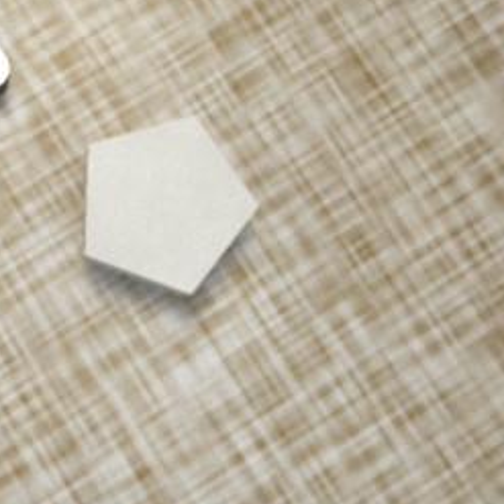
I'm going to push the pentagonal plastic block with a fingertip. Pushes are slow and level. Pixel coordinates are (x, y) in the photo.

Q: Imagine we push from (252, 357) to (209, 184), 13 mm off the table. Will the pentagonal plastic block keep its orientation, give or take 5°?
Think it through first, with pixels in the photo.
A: In the photo, it goes mostly up.
The center of mass is at (159, 206).
The push's line passes right of the center of mass.
Pushing up, right of the center of mass, turns it counterclockwise.
Answer: No
